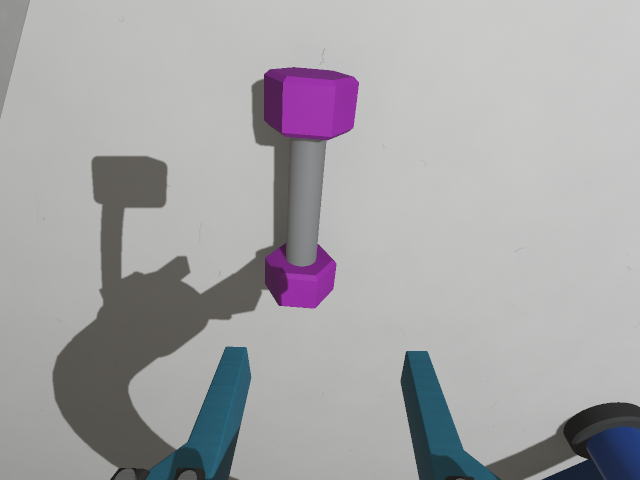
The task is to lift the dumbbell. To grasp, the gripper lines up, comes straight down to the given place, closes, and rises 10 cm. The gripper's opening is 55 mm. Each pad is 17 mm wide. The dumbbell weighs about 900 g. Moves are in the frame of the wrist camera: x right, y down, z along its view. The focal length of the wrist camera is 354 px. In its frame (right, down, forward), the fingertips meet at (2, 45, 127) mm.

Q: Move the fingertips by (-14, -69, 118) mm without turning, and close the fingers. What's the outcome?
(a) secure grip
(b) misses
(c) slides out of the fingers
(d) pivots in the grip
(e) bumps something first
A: c

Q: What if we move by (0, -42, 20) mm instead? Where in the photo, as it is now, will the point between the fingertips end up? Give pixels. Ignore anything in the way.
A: (324, 245)

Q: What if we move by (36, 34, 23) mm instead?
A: (410, 426)

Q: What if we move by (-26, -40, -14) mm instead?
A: (244, 255)
